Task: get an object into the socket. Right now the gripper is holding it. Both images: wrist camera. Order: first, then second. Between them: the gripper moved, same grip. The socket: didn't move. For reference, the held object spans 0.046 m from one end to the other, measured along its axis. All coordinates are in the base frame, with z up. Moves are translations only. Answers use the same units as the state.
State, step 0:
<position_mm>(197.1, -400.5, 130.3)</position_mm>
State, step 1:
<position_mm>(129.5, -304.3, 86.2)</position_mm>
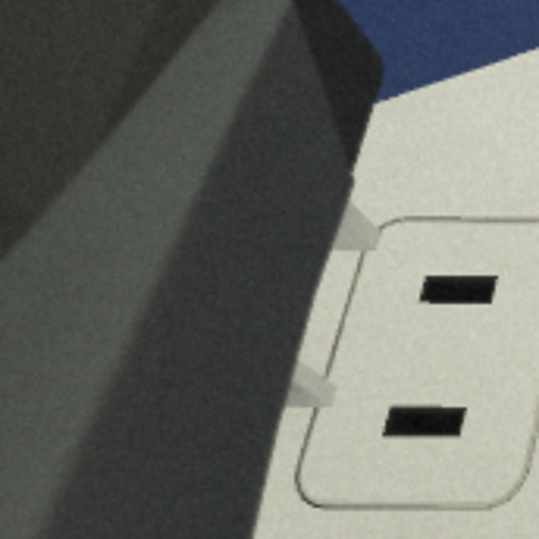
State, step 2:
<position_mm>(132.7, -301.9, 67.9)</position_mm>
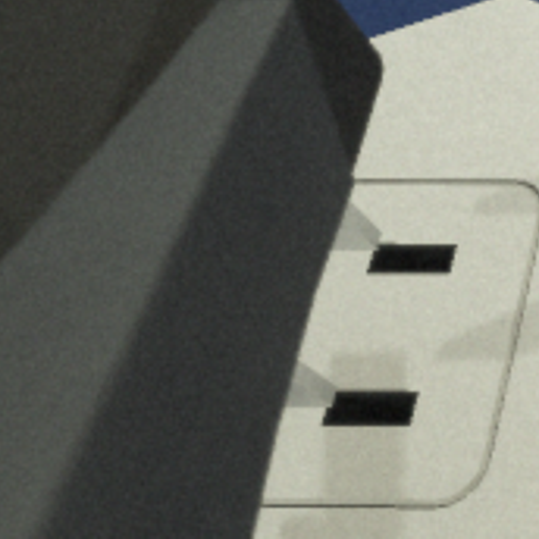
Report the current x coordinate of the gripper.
132.7 mm
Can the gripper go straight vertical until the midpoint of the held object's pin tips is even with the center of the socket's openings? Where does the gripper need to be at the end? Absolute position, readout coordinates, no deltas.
(132.7, -301.9, 61.8)
